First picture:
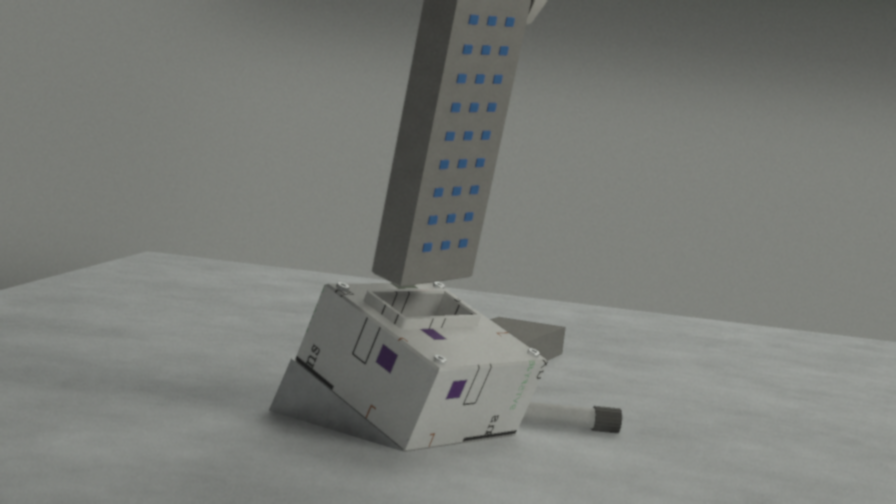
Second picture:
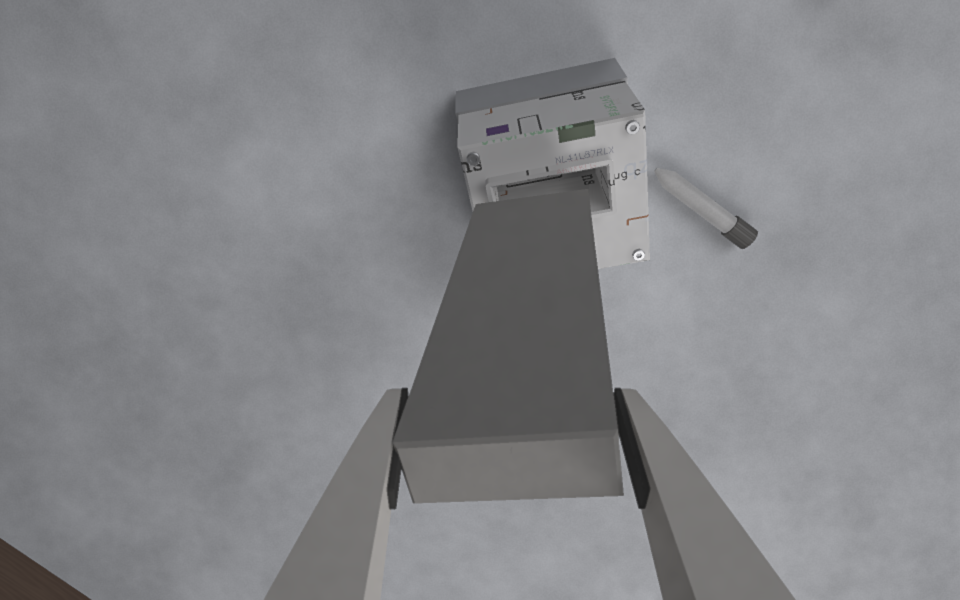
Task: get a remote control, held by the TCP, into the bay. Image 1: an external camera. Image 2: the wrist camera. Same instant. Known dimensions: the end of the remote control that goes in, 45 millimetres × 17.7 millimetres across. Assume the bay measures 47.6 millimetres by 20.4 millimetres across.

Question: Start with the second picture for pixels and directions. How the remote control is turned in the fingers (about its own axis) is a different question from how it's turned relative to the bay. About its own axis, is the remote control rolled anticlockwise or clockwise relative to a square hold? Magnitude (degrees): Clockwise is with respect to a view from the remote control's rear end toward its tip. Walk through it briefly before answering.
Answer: Across its tip, its midline runs from x=482, y=223 to x=587, y=209
Square in the fingers, that would run from x=481, y=213 to x=587, y=219
So it's rolled about 11° anticlockwise
=> 11 degrees anticlockwise
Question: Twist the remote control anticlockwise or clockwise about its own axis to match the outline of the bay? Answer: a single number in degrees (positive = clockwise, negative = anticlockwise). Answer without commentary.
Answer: -1
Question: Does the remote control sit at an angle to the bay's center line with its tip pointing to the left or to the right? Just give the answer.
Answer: Right
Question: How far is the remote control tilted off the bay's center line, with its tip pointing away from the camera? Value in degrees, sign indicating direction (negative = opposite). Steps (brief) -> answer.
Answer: If it were straight, the remote control would be seen about 30° from end-on
It's seen about 22° from end-on
Its rear end leans 30 - 22 = 8° nearer to the camera, so its tip points further from the camera
=> 8
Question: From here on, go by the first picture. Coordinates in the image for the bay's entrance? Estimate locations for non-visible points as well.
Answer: x=425, y=303
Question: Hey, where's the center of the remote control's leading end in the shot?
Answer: x=422, y=275
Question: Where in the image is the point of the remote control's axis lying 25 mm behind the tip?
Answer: x=433, y=220
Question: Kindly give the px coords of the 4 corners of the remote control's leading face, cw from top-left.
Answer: x=374, y=274, x=442, y=265, x=468, y=277, x=400, y=287
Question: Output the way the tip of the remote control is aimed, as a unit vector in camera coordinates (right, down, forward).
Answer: [-0.20, 0.94, 0.28]
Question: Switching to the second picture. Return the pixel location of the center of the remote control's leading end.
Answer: x=534, y=216
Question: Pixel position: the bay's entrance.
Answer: x=552, y=199
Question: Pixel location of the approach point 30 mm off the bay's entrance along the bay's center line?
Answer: x=561, y=235
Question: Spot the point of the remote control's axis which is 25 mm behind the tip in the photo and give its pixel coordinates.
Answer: x=531, y=241
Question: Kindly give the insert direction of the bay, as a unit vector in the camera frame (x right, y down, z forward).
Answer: [-0.02, -0.60, 0.80]
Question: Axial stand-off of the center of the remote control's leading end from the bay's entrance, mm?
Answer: 13.2 mm
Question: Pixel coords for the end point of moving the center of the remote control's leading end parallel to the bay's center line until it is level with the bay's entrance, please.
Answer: x=531, y=201
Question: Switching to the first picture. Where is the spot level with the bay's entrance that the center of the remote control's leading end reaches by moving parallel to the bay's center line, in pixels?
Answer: x=411, y=302
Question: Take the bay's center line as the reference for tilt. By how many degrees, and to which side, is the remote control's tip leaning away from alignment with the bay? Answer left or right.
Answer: 11 degrees, right
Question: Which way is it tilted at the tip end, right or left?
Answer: right
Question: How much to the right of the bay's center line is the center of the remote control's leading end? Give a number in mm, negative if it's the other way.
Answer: -6.0
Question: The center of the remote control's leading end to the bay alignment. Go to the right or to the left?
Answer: Right
